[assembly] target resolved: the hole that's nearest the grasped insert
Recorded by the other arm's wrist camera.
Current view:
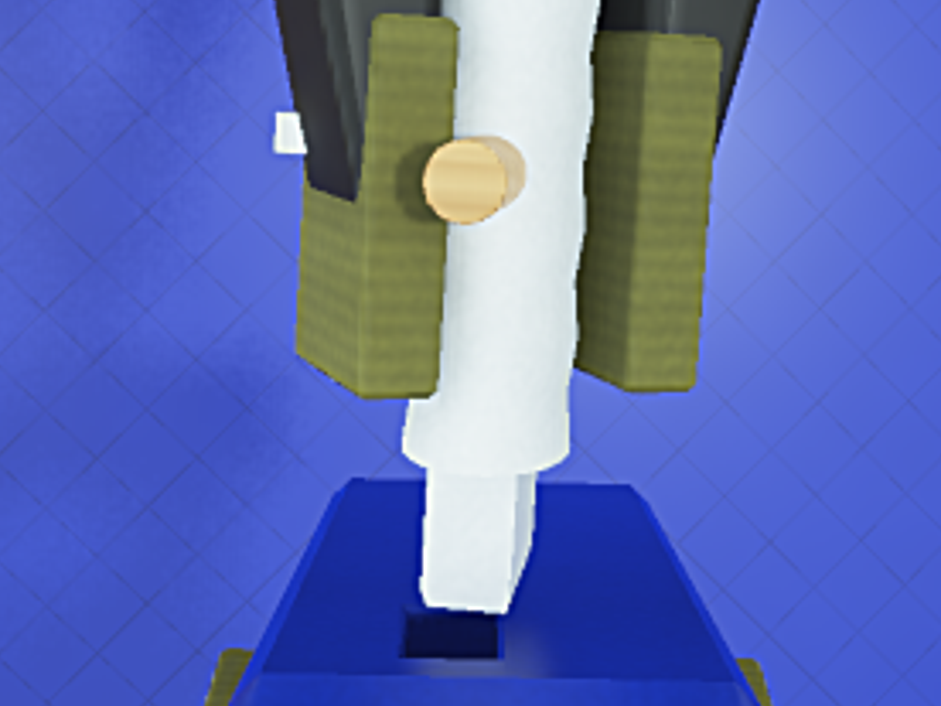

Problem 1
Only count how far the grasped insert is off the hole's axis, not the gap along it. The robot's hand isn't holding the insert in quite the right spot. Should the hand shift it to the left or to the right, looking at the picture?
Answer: It should shift it to the left.
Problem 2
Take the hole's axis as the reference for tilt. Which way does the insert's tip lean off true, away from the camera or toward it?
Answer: Away
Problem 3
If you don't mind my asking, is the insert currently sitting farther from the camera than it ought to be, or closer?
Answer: farther
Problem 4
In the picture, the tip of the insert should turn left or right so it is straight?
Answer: right
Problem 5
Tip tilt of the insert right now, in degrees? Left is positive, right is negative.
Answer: +2°
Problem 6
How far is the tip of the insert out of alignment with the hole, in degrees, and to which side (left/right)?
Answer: 2 degrees, left
